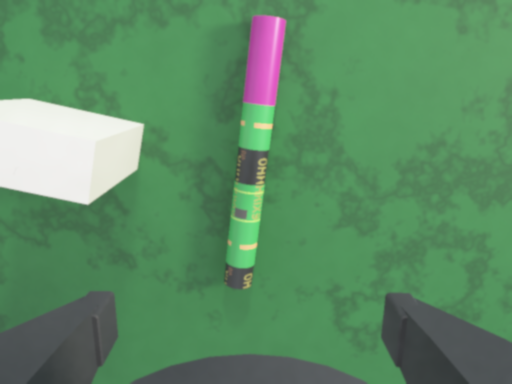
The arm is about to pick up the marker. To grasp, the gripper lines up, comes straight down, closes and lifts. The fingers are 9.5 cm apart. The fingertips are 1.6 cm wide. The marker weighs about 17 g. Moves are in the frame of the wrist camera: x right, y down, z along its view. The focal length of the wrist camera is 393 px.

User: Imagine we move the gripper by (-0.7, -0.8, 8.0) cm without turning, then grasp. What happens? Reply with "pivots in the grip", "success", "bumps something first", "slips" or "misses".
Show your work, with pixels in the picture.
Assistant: Open fingertips: (154, 255) and (323, 256)
Their height above the table: 0.7 cm
Way in: clear.
The fingers overlap it by 0.9 cm from their tips.
Width at the pads: 1.7 cm
Once gripped, the pads press on it head-on.
Weight: about 17 g
Center of mass: (252, 161), 5.4 cm horizontally from the middle of where it's gripped
The pads can hold that.
Answer: success

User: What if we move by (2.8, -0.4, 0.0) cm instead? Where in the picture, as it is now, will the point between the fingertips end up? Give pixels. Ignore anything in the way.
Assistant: (329, 304)

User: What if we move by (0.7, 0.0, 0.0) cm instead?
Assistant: (268, 315)

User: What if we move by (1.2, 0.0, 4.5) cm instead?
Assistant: (277, 285)

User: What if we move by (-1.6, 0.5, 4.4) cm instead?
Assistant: (217, 297)
